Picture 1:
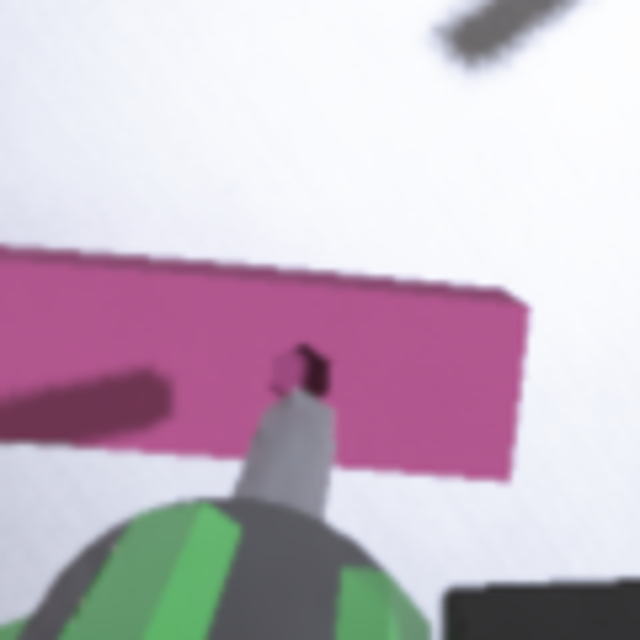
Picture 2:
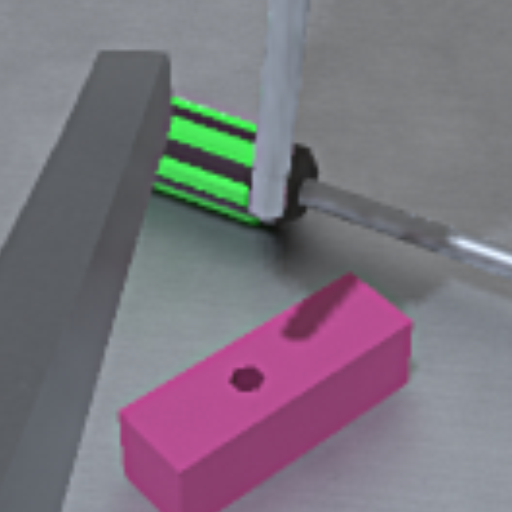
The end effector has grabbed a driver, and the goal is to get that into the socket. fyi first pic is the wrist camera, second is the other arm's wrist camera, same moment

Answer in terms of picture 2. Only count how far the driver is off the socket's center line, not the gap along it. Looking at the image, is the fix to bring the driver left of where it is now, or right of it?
The fix is to bring it left.

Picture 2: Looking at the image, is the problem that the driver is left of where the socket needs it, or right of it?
It's right of it.

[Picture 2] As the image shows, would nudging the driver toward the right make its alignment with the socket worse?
Yes

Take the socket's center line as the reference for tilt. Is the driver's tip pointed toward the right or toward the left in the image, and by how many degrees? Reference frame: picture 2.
Toward the left, 5°

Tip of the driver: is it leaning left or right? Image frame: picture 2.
Left.

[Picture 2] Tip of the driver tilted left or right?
Left

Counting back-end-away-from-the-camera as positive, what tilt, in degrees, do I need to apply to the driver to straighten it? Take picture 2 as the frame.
-4 degrees

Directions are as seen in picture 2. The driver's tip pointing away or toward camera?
toward

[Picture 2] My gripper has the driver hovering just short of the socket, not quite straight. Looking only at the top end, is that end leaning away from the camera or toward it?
Away from the camera.
